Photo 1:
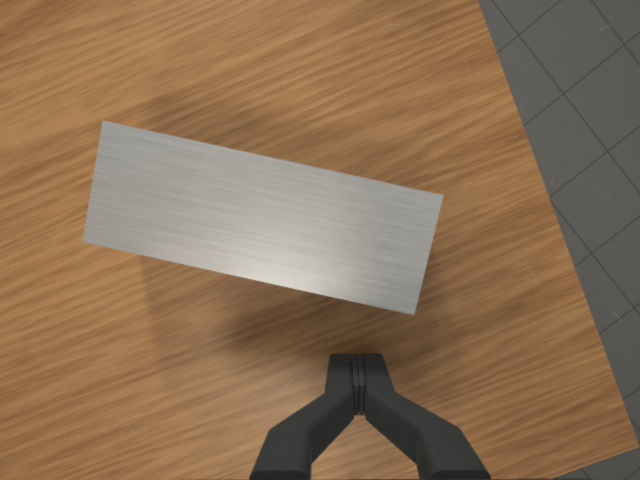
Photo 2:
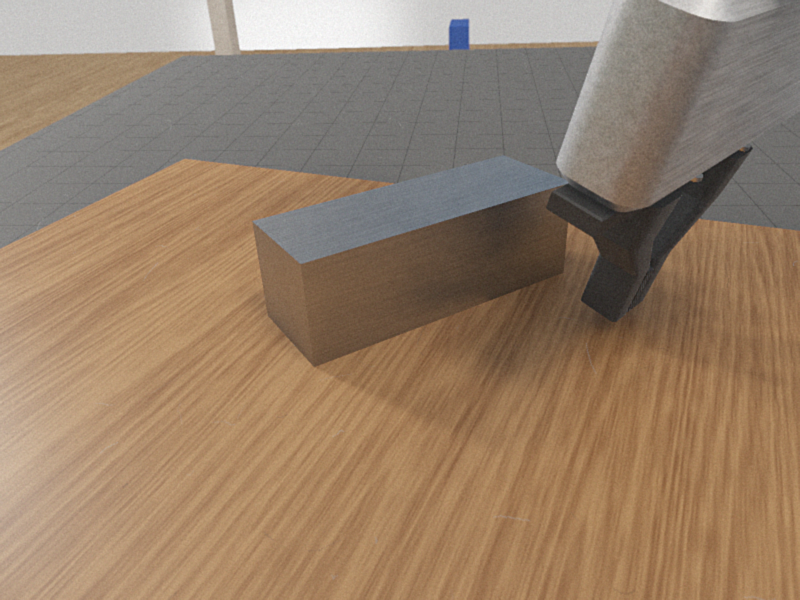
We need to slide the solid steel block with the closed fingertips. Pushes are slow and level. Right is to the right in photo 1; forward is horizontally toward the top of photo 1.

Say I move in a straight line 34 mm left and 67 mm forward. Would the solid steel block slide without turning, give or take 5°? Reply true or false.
false

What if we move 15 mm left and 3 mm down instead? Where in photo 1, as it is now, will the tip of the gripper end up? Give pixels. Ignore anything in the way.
(320, 365)
